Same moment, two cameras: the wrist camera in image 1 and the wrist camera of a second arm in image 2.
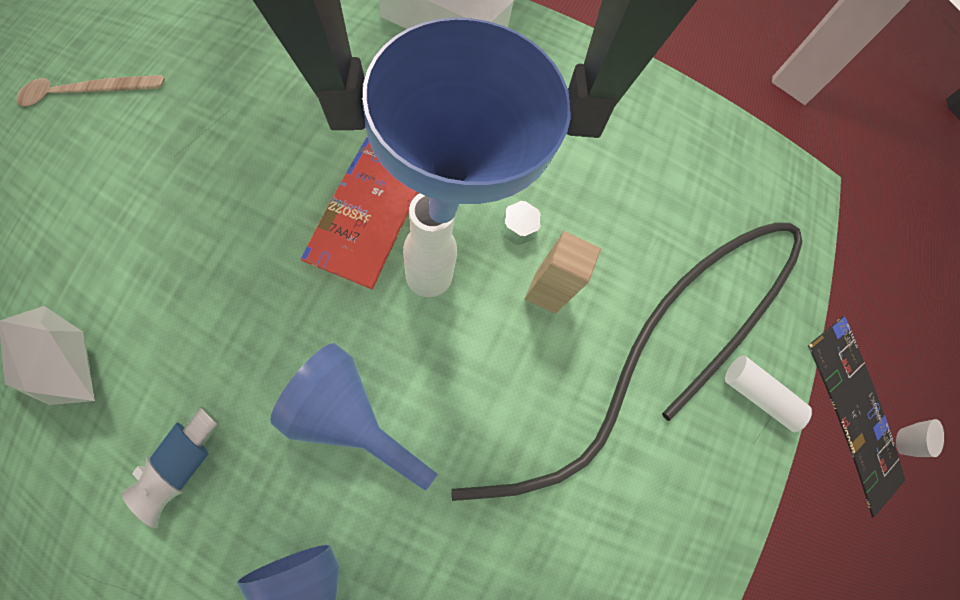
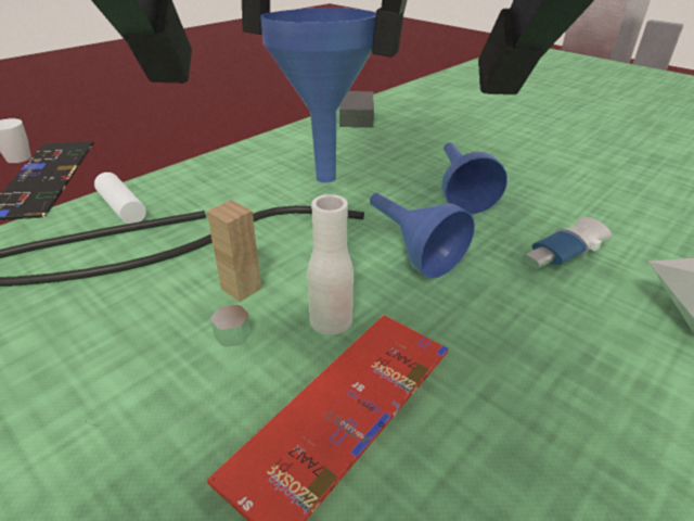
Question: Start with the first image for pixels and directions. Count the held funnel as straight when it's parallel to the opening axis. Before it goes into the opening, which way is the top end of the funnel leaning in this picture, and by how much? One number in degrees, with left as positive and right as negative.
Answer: -3°

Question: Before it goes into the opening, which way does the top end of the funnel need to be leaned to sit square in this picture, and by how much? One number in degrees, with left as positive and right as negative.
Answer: 3°

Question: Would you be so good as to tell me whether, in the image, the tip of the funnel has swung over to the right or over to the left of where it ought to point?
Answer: It has swung 3° over to the left.

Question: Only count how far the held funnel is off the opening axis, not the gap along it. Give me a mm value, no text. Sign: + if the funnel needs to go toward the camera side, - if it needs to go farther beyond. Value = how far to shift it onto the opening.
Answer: -4.8

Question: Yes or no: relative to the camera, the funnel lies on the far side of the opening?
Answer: No

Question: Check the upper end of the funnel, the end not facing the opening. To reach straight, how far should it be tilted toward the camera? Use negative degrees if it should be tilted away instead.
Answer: -3°

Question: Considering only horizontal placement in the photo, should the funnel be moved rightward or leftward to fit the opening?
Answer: It should be moved leftward.

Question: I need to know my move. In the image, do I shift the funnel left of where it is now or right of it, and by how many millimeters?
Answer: Left of it, 3.6 mm

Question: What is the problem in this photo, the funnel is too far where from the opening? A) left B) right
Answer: B
